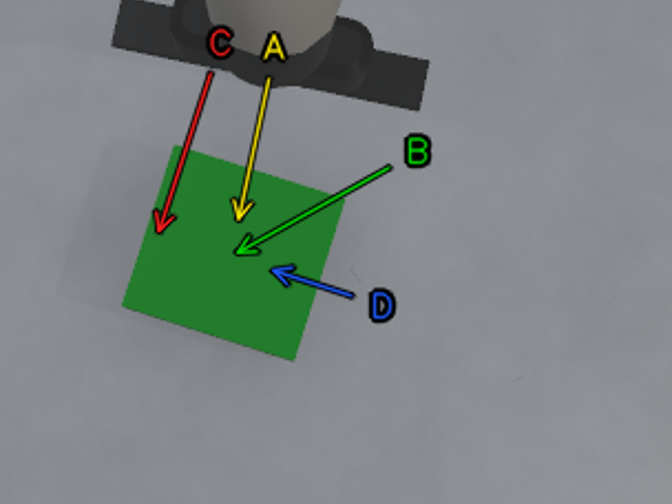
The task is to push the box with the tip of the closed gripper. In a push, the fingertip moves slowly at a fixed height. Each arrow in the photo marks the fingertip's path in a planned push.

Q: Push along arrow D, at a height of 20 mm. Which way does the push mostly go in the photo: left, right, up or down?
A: left

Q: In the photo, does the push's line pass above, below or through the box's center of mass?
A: Through it

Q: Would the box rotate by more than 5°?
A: No.
